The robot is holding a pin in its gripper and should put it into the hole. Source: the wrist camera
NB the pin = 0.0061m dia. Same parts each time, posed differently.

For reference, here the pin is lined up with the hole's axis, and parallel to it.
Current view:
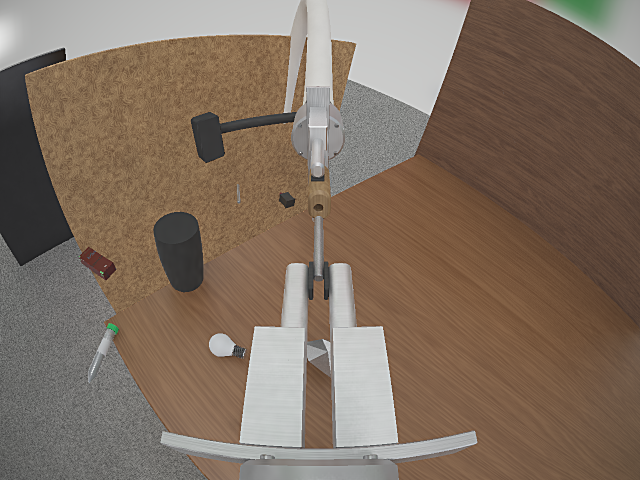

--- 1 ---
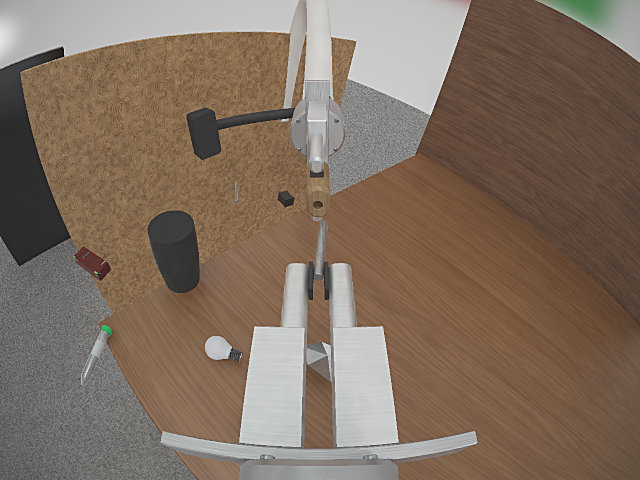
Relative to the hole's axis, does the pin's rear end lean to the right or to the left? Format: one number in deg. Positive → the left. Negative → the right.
4
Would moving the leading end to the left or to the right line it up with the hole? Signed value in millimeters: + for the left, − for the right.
4
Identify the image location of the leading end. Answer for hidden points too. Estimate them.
(323, 223)
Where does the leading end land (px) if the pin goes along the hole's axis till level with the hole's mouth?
(323, 219)
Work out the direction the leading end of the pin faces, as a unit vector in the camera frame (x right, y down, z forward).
[0.06, -0.59, 0.81]

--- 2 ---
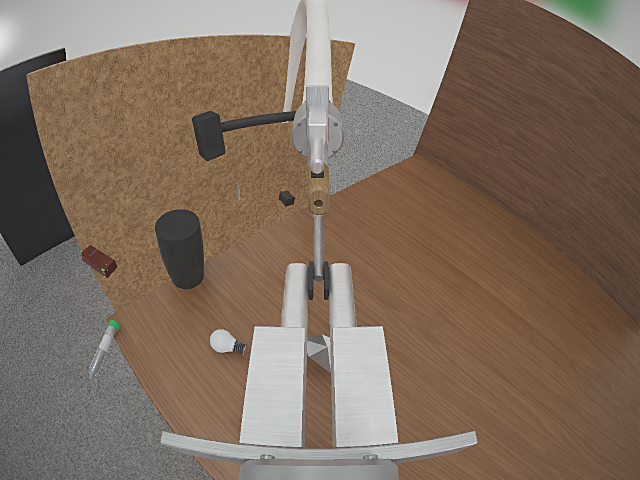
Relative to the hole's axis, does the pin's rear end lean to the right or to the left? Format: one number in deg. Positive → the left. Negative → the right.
0
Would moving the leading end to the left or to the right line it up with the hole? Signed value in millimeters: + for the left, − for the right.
0
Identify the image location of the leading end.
(318, 218)
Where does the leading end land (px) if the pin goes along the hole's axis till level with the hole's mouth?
(318, 203)
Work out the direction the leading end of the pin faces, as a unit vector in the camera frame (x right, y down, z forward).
[-0.01, -0.65, 0.76]
